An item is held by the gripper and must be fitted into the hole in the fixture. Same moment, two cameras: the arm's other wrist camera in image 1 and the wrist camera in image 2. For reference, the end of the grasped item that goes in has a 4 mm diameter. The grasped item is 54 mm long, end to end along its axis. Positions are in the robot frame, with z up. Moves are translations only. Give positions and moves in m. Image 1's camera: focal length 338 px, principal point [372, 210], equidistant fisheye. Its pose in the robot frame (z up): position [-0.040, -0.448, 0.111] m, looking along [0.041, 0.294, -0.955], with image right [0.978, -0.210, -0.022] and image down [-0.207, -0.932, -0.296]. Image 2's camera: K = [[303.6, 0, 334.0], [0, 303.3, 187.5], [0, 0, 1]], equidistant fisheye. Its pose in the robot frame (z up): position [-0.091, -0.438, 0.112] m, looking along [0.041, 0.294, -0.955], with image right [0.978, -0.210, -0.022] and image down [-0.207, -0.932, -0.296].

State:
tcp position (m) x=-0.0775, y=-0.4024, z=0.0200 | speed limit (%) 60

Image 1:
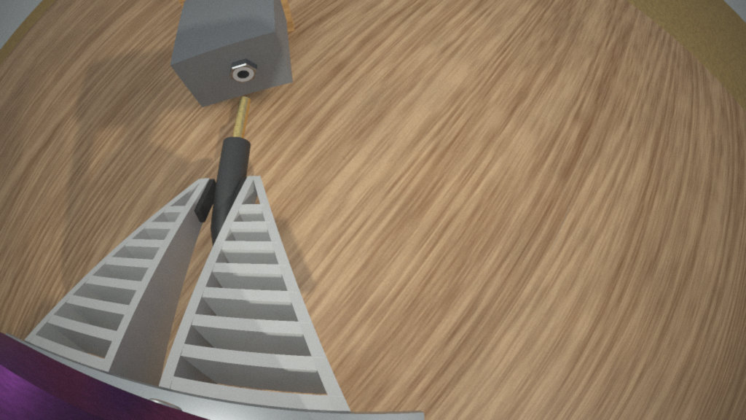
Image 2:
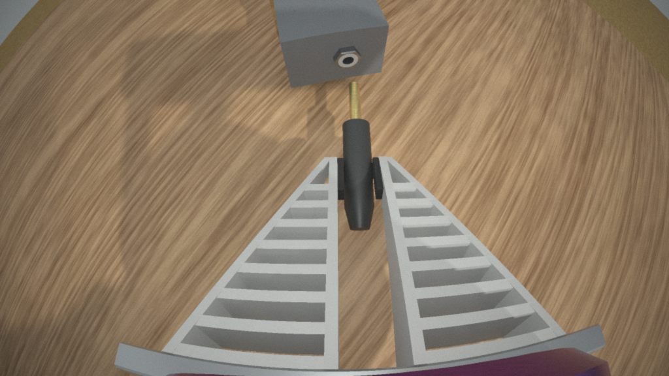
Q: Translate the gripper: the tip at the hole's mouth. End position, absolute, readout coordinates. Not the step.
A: x=-0.0774, y=-0.3927, z=0.0224
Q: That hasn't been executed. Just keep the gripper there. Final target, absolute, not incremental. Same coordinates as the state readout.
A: x=-0.0775, y=-0.4024, z=0.0200
